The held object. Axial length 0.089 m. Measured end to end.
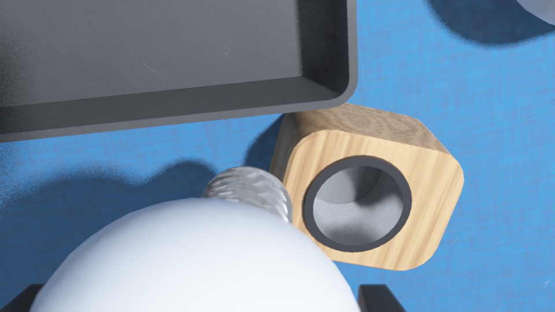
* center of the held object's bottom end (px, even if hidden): (247, 206)
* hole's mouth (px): (358, 207)
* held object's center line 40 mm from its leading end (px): (220, 297)
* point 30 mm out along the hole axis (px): (383, 267)
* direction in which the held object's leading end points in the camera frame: [0.08, -0.37, 0.92]
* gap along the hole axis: 9.4 mm
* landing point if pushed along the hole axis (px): (246, 190)
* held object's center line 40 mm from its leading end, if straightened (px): (249, 303)
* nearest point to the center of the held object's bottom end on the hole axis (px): (365, 223)

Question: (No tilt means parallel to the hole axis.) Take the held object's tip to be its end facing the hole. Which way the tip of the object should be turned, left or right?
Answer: It should be turned to the left.

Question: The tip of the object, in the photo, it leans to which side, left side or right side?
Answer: right

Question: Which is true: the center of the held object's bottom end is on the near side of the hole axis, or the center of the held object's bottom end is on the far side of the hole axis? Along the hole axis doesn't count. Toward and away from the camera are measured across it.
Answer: near side

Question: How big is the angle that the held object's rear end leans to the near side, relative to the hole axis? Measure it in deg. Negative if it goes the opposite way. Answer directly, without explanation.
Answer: 4

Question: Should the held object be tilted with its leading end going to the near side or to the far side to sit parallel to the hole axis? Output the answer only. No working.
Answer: near side
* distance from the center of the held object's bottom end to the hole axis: 34.1 mm
